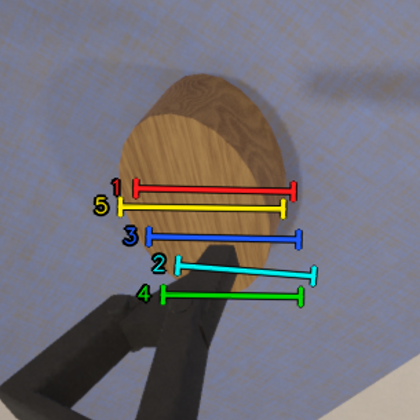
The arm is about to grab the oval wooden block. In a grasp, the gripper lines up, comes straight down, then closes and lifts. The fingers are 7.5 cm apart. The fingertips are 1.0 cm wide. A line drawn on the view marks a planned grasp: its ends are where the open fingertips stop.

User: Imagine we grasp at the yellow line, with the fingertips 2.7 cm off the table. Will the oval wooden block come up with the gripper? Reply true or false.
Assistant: true
